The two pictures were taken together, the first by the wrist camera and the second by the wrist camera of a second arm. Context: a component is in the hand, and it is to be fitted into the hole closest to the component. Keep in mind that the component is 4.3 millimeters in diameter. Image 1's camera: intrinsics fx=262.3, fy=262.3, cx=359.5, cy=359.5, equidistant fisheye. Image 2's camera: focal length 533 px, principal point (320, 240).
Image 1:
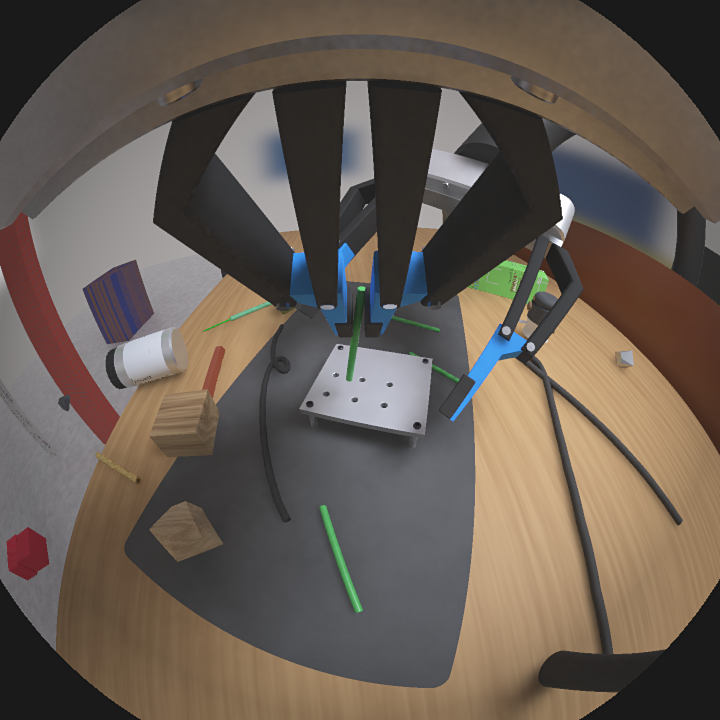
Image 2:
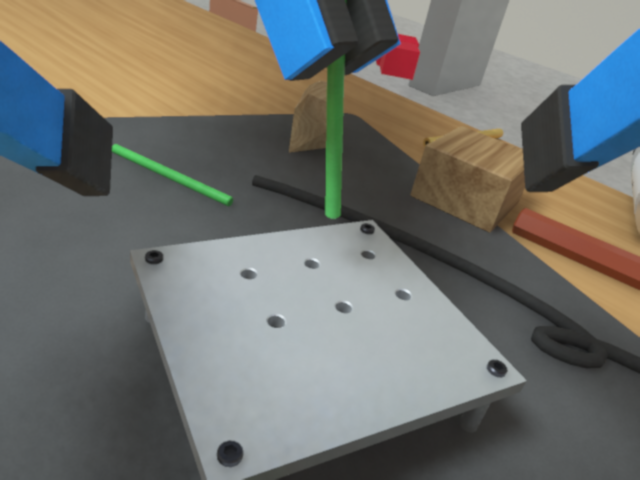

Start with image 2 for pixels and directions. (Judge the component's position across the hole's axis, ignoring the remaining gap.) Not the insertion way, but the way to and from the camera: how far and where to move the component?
1.3 mm closer to the camera
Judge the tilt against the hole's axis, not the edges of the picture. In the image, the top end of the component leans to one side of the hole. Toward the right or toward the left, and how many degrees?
Toward the left, 10°
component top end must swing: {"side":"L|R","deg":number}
{"side":"R","deg":10}
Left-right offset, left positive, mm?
-3.1 mm
